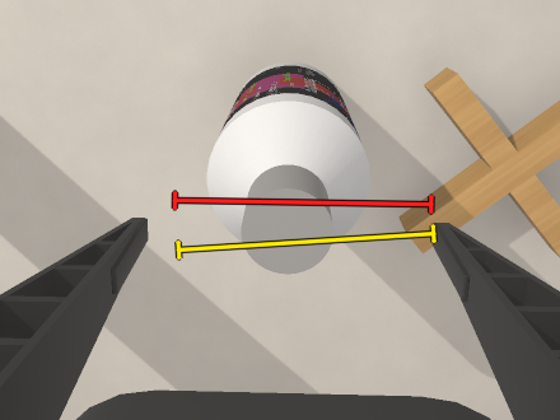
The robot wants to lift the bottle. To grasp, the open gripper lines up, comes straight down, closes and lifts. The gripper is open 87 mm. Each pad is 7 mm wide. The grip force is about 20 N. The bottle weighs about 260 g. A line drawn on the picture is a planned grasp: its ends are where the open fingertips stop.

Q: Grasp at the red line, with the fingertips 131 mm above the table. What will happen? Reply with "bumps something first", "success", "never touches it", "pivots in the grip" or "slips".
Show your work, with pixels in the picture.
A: Open fingertips: (174, 200) and (431, 204)
Way in: clear.
The fingers overlap it by 22 mm from their tips.
Width at the pads: 27 mm
Once gripped, the pads press on it head-on.
Weight: about 260 g
Center of mass: (289, 148), 1 mm horizontally from the middle of where it's gripped
The pads can hold that.
Answer: success
